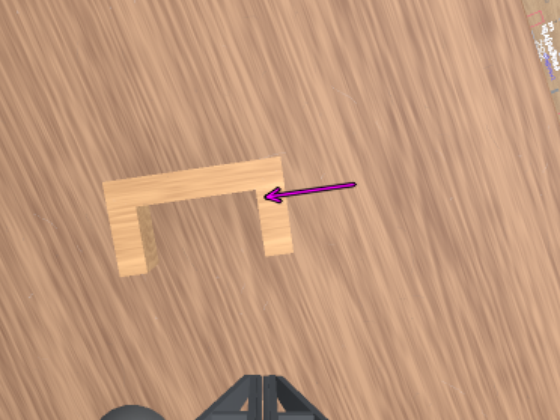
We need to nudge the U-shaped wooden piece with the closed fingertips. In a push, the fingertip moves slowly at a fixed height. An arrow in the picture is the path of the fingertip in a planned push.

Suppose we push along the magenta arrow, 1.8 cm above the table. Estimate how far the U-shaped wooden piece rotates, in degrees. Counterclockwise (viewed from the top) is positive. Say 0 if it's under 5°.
0
